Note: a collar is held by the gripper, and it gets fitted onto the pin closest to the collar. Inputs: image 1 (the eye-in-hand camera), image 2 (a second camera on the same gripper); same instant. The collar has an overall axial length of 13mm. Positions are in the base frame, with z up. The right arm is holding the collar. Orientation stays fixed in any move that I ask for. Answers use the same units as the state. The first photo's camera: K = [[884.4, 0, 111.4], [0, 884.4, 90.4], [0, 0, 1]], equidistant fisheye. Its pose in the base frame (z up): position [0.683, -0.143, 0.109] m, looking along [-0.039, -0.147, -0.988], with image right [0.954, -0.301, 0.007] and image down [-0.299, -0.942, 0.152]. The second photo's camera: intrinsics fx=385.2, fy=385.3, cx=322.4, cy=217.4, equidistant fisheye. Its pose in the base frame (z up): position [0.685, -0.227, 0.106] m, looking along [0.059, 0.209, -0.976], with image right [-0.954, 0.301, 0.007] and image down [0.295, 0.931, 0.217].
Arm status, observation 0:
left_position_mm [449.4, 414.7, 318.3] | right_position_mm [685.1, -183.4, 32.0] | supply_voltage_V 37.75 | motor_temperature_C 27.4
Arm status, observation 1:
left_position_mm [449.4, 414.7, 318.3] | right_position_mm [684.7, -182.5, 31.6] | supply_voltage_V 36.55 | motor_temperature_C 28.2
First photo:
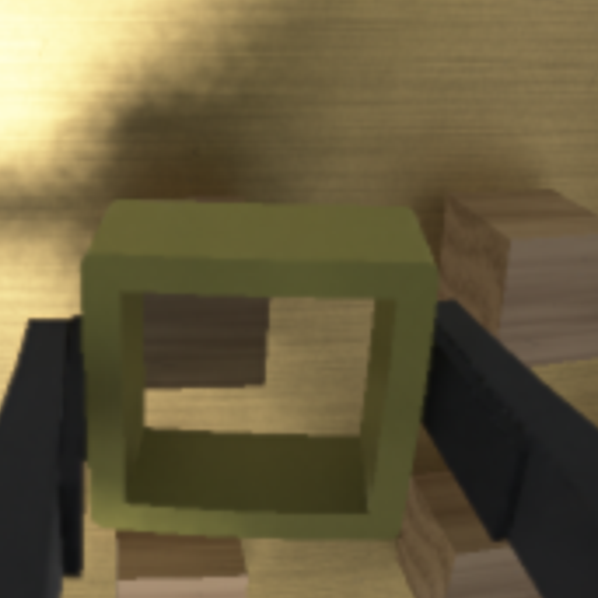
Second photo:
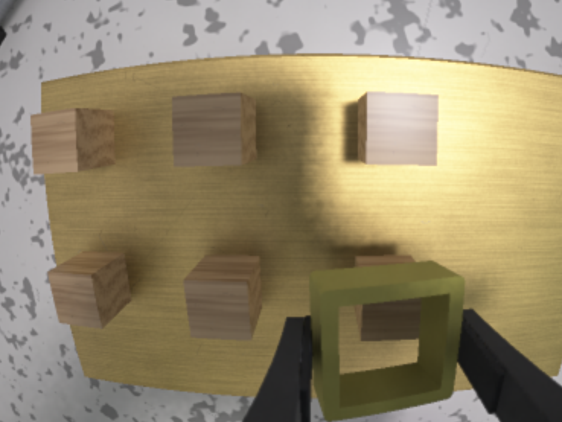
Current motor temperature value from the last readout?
28.2 C
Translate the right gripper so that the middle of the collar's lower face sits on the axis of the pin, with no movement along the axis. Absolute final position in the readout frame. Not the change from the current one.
[679.1, -181.3, 31.6]
